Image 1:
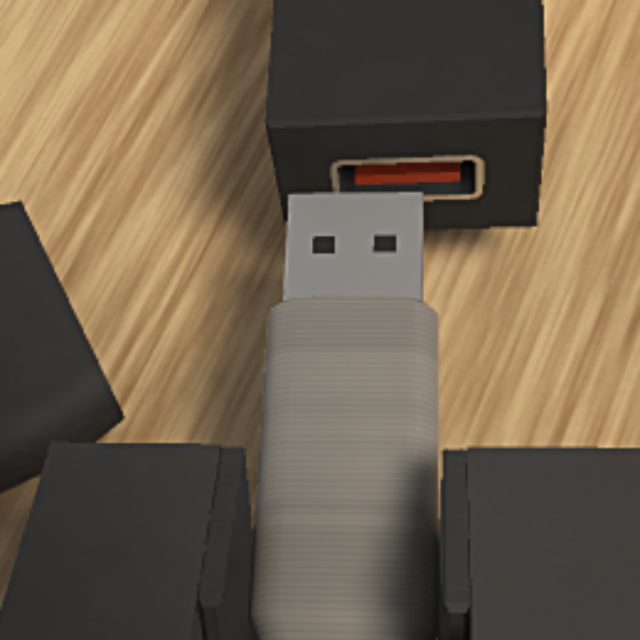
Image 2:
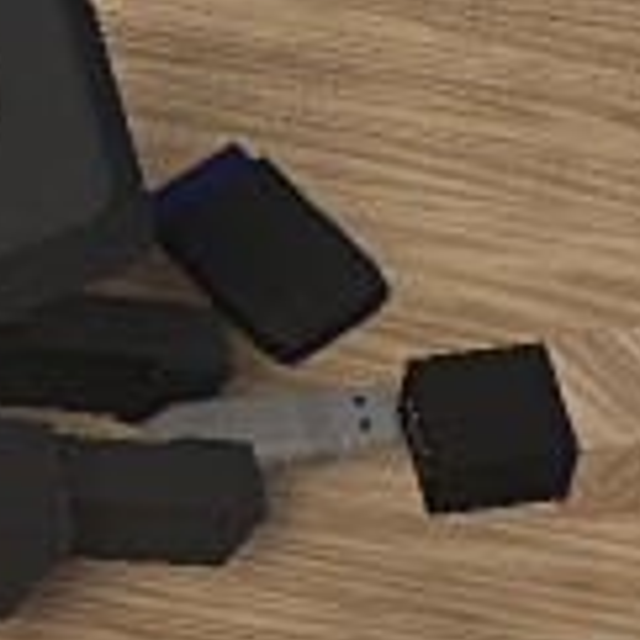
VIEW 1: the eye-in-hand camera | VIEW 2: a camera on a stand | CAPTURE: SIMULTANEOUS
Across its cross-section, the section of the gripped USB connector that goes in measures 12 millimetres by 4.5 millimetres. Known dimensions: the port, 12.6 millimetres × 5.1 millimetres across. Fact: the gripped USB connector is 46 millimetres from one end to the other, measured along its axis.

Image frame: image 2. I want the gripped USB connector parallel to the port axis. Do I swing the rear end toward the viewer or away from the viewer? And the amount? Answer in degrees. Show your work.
If it were straight, the gripped USB connector would be seen about 78° from end-on
It's seen about 77° from end-on
Its rear end leans 78 - 77 = 1° toward the viewer, so its tip points away from the viewer
So: Away, 1°

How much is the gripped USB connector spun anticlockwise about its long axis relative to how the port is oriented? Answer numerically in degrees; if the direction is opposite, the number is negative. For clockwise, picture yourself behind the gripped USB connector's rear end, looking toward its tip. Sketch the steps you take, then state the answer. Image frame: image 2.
Across its tip, its midline runs from (383, 388) to (398, 443)
Matched to the port, that would run from (383, 389) to (398, 442)
So it's rolled about 2° clockwise
So: -2

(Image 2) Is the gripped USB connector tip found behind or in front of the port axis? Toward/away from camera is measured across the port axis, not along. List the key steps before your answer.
Image 2: tip at (391, 415), port at (416, 437)
Image 1: tip at (356, 206), port at (407, 179)
Let g be the gap along the axis, d the offset away from image 2's camera, and s the offset downward in image 2
s ≈ -4.6 mm
In image 2 it looks 4.1 mm out along the axis: 0.97 g + 0.22 d = 4.1
In image 1 it looks -4.5 mm across the axis (right is positive): -0.49 d + 0.87 s = -4.5
Solving: g = 4.0 mm, d = 1.0 mm
So: Behind

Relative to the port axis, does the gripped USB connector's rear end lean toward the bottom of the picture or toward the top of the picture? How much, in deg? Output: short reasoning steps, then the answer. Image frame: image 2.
Tip at (391, 415)
30 mm back along its center line: (233, 435)
If it were straight, that would be at (233, 435)
The difference has a component of 0.2 px toward the bottom of the picture
At about 5.43 px/mm, that's 0.2 / 5.43 = 0.0 mm
Its rear end leans asin(0.0 / 30) = 0° that way
So: 0°

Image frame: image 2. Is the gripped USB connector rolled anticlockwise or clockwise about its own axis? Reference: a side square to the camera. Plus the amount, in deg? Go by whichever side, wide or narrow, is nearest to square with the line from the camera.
Unclear from this view: probably between 16° anticlockwise and 54° anticlockwise. I'd look again from closer, or from another side.

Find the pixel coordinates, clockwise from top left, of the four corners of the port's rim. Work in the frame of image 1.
(336, 164), (476, 159), (476, 194), (341, 198)

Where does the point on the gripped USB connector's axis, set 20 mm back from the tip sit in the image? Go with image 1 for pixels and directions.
(350, 401)

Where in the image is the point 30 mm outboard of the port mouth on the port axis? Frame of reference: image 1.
(402, 474)

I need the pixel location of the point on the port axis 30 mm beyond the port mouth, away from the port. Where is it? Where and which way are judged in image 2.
(258, 457)

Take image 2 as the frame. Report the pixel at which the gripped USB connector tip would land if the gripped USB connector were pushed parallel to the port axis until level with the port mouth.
(411, 413)

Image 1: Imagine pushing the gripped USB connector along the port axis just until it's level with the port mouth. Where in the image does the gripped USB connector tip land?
(357, 170)
